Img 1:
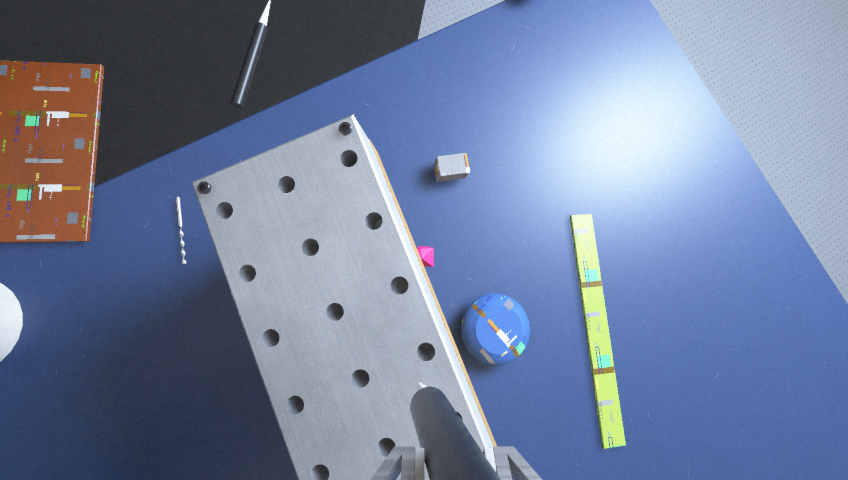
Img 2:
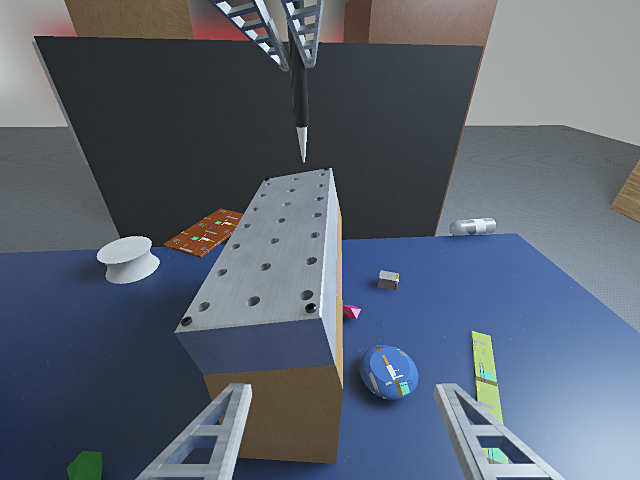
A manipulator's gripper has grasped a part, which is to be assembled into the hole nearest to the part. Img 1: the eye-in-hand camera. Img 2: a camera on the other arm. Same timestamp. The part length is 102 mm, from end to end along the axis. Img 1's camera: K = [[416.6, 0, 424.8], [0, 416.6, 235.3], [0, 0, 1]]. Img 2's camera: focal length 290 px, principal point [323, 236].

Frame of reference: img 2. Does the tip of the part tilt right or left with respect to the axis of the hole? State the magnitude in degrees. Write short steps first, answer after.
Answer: Tip at [303, 161]
50 mm back along its center line: [299, 84]
If it were straight, that would be at [285, 85]
The difference has a component of 13.7 px right
At about 1.59 px/mm, that's 13.7 / 1.59 = 8.6 mm
Its rear end leans asin(8.6 / 50) = 10° that way, so its tip points left
Answer: 10 degrees left
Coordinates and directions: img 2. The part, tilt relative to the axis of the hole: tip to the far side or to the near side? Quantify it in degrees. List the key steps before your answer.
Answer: If it were straight, the part would be seen about 74° from end-on
It's seen about 71° from end-on
Its rear end leans 74 - 71 = 3° to the near side, so its tip points to the far side
Answer: 3 degrees to the far side
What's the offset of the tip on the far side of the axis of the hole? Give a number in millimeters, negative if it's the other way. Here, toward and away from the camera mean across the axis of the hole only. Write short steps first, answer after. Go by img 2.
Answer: Tip at [303, 161], hole at [317, 215]
Gap along the axis ≈ 44.9 mm
Pushed straight in, it lands at [316, 215]
Its miss has a component of 0.7 px to the near side
Scale that way ≈ 0.57 px/mm
Offset = 0.7 / 0.57 = 1.2 mm
Answer: -1.2
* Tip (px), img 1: [419, 384]
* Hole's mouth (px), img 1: [426, 351]
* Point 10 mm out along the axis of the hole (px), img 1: [424, 356]
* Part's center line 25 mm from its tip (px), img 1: [428, 405]
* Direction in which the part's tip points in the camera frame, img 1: [-0.12, 0.13, 0.98]
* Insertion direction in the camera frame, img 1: [0.06, 0.08, 1.00]
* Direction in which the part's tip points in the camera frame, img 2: [0.02, 0.83, 0.55]
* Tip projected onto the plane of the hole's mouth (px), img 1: [426, 355]
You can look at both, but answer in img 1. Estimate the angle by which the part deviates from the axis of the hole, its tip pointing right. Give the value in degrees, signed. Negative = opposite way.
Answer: -10
